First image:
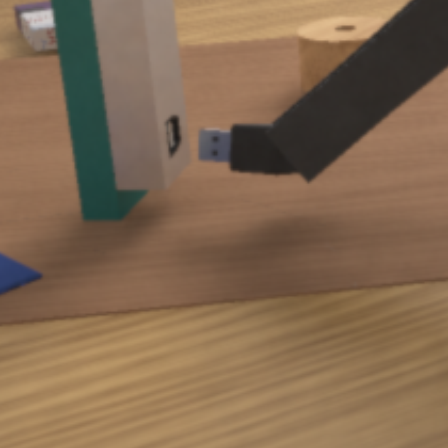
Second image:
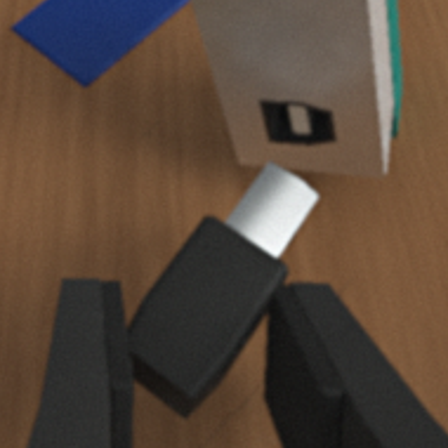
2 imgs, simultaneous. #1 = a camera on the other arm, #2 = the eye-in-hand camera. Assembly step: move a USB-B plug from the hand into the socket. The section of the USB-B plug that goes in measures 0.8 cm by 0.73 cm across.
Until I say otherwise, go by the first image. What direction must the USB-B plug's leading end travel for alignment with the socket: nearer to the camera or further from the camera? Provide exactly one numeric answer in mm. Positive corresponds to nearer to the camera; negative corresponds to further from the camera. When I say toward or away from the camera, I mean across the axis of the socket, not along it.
1
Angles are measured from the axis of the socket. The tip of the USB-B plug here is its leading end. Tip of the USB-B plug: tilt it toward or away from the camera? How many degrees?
Toward, 20°
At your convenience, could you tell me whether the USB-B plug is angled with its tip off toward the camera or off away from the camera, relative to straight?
Away
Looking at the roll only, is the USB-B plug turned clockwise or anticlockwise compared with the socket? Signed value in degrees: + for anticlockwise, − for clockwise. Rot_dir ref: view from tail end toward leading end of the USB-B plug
-18
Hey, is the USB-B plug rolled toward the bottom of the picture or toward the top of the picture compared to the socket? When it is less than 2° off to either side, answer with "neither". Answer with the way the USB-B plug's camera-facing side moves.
up
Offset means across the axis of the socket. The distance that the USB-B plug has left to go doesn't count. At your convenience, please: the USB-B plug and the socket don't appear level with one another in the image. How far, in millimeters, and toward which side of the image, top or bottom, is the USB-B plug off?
Toward the bottom, 3 mm
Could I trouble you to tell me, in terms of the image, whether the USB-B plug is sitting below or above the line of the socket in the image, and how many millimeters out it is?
Below, 3 mm
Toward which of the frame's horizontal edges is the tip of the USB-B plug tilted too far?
Toward the top edge
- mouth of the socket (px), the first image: (173, 134)
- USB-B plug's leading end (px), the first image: (206, 144)
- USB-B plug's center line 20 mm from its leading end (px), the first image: (269, 148)
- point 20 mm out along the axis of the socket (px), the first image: (247, 134)
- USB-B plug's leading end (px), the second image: (289, 188)
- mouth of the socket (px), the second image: (298, 124)
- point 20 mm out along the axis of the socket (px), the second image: (275, 253)
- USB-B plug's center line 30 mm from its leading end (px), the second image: (163, 368)
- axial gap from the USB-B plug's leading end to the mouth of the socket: 9 mm
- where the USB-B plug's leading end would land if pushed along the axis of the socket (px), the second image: (299, 135)
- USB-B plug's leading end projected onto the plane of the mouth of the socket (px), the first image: (174, 144)
